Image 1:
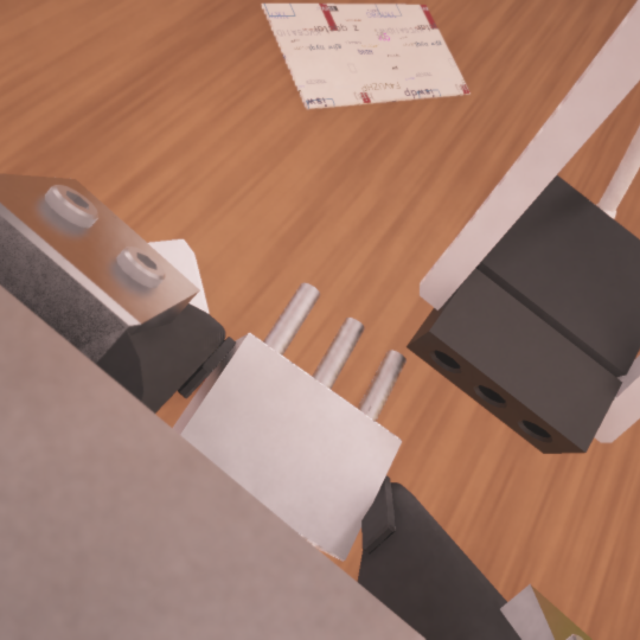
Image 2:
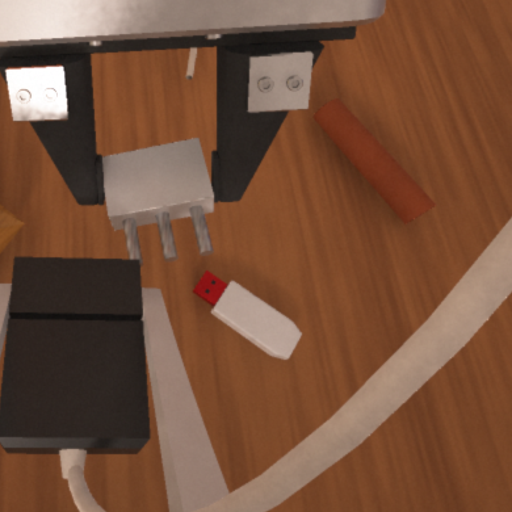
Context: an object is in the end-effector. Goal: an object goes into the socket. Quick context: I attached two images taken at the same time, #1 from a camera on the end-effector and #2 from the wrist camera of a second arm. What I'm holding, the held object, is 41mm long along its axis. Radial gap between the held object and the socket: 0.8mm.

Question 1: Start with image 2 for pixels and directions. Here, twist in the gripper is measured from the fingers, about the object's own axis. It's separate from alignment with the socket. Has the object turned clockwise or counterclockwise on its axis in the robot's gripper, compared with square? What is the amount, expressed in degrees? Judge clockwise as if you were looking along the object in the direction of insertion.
Clockwise, 5°
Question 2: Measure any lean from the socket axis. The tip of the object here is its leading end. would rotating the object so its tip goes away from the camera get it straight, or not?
no
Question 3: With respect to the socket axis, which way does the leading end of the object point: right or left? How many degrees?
Right, 6°
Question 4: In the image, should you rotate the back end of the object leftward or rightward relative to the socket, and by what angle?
Rightward, 6°
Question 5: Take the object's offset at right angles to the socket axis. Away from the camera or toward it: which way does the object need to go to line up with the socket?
toward
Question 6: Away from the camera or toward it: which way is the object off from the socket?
away
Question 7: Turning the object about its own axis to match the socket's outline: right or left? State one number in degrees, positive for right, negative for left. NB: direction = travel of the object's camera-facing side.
14
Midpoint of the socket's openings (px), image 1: (490, 396)
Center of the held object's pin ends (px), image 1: (354, 324)
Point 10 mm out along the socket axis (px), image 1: (466, 435)
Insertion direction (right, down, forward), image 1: [0.58, -0.75, 0.33]
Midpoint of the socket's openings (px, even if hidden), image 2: (76, 268)
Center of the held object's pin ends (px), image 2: (171, 259)
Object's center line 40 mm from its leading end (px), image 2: (150, 158)
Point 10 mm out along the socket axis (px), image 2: (77, 240)
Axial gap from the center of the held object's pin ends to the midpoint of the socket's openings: 5.0 mm
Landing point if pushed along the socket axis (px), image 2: (172, 273)
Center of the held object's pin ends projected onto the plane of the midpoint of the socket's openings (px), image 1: (368, 306)
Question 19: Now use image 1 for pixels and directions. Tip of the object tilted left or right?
Left
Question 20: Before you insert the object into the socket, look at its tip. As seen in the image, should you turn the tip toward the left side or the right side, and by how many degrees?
The right side, 8 degrees
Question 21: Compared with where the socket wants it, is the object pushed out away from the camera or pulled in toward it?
Pulled in
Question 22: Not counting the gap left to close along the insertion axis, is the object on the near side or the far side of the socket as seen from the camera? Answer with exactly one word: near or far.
near
